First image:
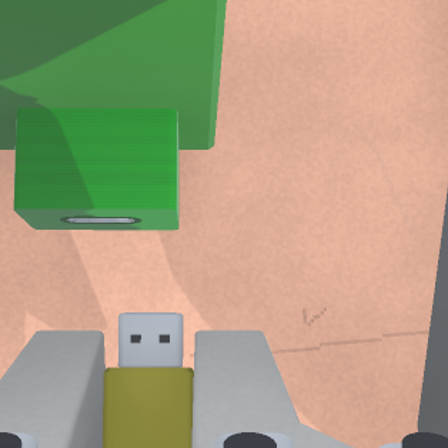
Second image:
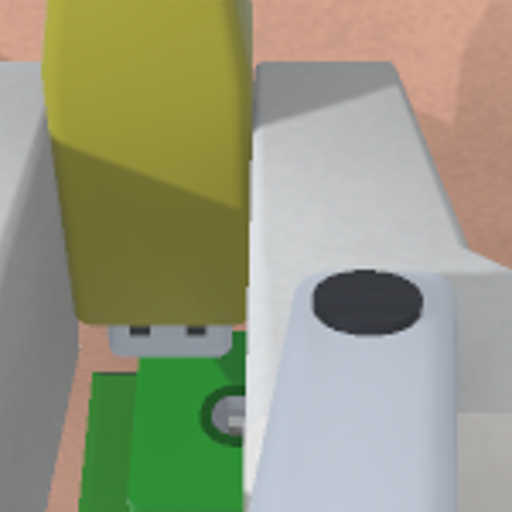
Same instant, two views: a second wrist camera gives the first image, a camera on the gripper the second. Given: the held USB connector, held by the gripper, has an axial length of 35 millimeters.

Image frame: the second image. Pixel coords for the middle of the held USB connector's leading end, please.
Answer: (170, 343)

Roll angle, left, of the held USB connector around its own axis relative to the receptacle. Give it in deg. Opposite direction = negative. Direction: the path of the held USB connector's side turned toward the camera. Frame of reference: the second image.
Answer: -1

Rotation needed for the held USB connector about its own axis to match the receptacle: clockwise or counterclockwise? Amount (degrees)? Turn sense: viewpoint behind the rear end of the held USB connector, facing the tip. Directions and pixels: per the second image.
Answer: clockwise, 1°

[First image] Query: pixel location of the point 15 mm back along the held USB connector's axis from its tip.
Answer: (150, 431)

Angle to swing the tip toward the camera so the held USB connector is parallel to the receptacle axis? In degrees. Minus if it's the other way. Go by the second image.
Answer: 0

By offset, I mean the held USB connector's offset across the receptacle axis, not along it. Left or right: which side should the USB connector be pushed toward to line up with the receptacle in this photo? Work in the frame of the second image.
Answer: right

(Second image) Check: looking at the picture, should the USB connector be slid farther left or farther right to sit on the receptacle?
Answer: Farther right

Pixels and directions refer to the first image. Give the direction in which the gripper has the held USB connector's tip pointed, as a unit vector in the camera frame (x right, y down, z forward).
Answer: [0.00, -0.99, 0.11]

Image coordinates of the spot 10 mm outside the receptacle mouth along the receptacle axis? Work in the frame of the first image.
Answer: (99, 294)

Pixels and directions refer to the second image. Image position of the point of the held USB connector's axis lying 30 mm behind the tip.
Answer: (148, 29)

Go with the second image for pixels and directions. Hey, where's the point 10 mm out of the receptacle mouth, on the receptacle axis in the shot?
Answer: (273, 337)

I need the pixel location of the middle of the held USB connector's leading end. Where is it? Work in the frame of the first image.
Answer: (150, 313)

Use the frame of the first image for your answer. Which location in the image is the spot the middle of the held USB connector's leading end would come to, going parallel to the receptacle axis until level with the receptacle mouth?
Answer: (151, 216)

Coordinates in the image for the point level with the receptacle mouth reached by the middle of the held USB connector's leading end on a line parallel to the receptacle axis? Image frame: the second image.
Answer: (178, 443)

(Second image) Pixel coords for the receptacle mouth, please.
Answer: (273, 415)

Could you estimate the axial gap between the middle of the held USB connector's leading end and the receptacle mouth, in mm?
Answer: 12.6 mm

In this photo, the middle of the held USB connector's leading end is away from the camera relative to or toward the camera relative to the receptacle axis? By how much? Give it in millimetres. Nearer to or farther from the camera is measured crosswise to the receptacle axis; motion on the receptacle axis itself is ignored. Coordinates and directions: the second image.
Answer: toward, 1.9 mm

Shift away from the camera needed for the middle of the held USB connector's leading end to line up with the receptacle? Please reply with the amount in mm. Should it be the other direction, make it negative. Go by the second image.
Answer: 1.9

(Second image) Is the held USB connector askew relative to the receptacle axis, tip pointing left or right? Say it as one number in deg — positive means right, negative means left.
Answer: 0

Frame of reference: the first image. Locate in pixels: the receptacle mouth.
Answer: (101, 220)

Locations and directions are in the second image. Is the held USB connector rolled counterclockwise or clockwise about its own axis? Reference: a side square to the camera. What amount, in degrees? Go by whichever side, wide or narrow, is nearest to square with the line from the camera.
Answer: clockwise, 6°
